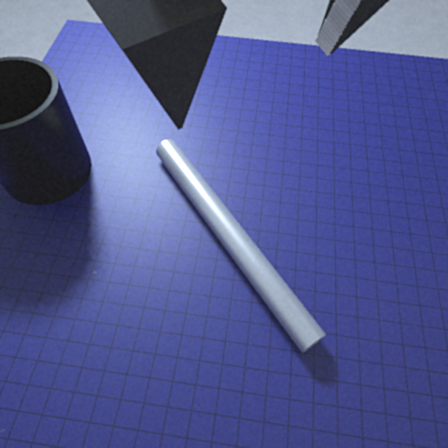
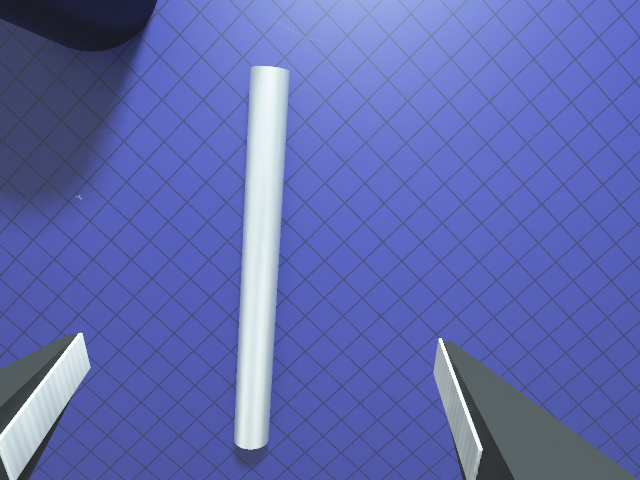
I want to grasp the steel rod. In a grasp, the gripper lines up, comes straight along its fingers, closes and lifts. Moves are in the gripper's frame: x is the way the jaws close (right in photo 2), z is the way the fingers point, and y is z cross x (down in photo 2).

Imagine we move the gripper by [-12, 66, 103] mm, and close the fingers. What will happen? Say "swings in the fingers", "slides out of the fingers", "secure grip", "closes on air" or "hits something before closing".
secure grip
